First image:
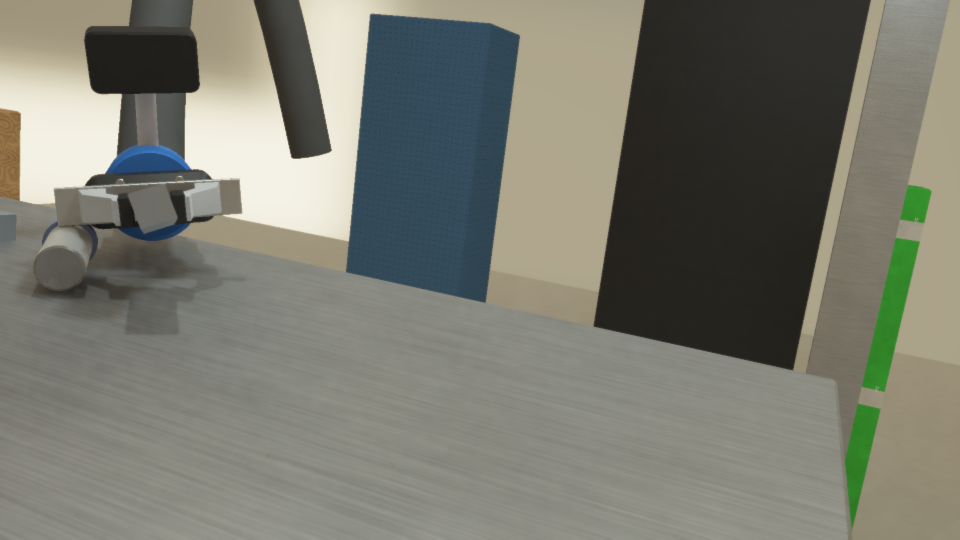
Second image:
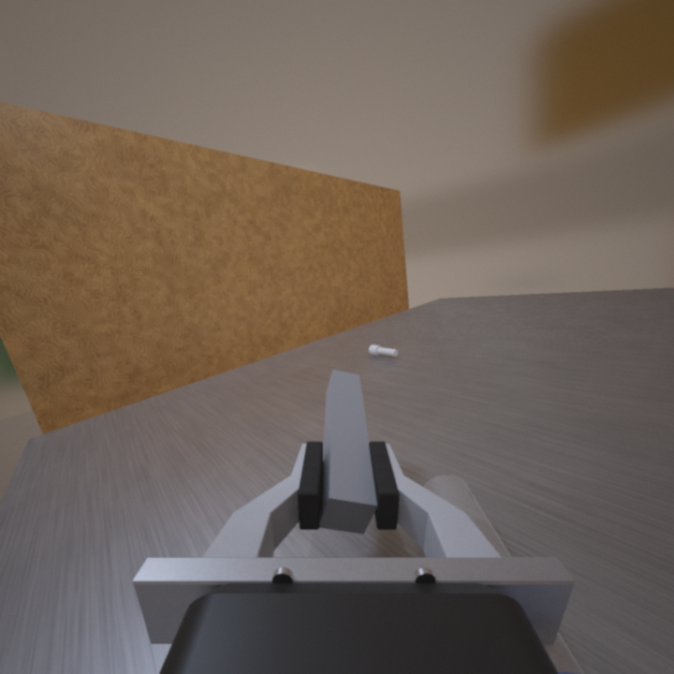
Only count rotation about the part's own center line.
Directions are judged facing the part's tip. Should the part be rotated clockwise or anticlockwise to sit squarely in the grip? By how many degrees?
clockwise, 14 degrees
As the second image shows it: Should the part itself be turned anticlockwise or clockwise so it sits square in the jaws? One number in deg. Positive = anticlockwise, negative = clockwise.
+14
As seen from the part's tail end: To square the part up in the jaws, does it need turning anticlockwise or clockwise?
anticlockwise
